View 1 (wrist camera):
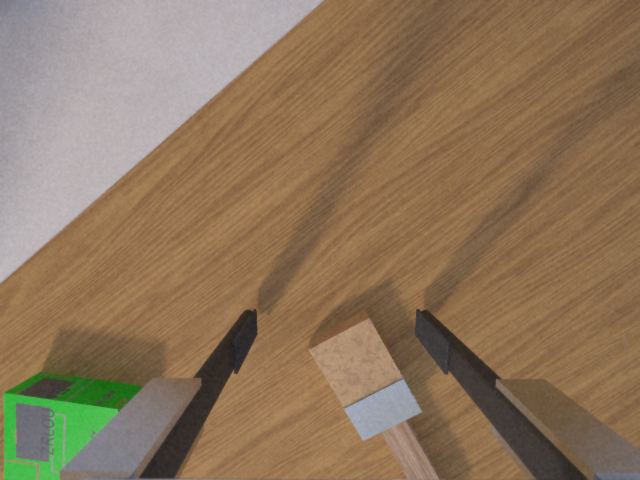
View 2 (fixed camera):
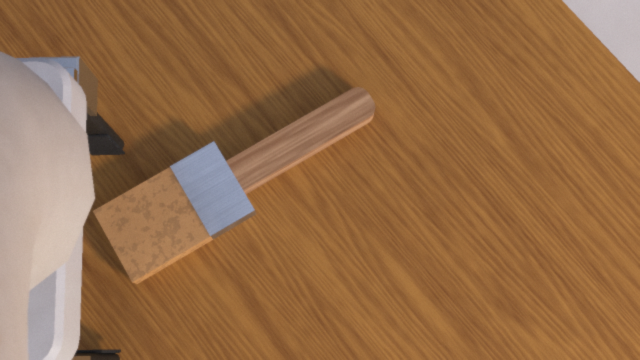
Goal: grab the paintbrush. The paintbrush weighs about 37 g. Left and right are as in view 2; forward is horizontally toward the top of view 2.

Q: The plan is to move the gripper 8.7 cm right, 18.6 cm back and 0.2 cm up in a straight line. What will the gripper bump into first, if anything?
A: The paintbrush
